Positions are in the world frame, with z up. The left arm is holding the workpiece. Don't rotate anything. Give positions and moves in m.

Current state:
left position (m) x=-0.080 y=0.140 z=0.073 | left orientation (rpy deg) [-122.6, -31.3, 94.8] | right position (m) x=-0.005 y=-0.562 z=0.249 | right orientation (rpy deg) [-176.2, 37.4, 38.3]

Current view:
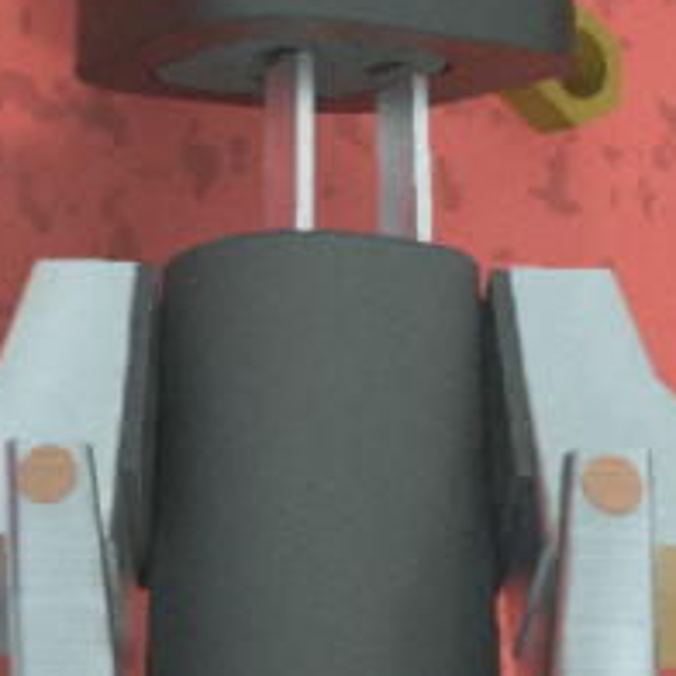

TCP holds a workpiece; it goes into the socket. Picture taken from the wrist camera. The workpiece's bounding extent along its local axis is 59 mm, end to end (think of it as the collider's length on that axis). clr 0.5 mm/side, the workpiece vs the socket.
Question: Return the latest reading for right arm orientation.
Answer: [-176.2, 37.4, 38.3]

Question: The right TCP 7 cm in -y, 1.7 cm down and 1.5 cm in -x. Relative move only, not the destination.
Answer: x=-0.015 y=-0.070 z=-0.017
